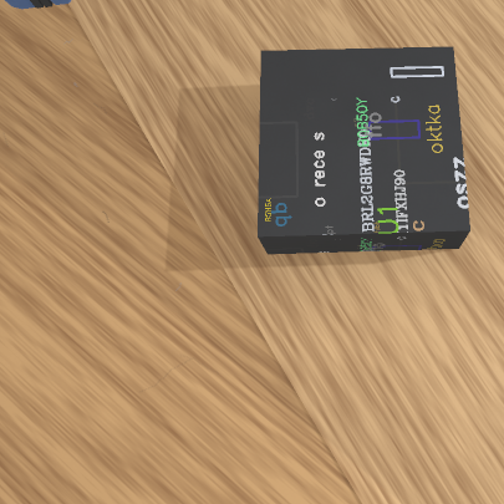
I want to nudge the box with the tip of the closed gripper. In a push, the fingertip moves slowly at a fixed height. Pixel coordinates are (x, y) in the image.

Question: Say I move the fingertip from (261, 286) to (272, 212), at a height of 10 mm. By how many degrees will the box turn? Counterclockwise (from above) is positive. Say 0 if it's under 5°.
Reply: -11
